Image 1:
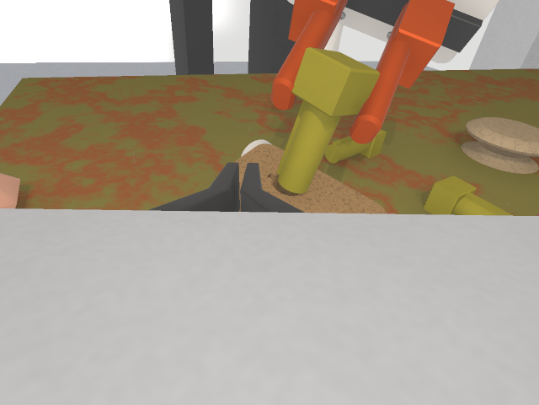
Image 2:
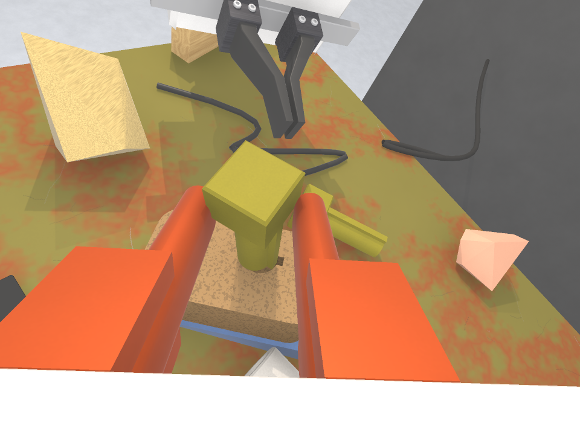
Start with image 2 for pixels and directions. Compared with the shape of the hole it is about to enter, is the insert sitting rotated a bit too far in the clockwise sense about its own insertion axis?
Yes

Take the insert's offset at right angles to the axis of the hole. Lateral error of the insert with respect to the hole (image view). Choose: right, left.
Left

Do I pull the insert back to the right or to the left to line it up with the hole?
right

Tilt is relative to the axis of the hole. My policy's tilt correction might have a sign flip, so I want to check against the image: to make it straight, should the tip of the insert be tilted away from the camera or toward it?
The tip should be tilted toward the camera.

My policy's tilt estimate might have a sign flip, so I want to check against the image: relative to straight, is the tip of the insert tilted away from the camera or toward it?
The tip is tilted away from the camera.
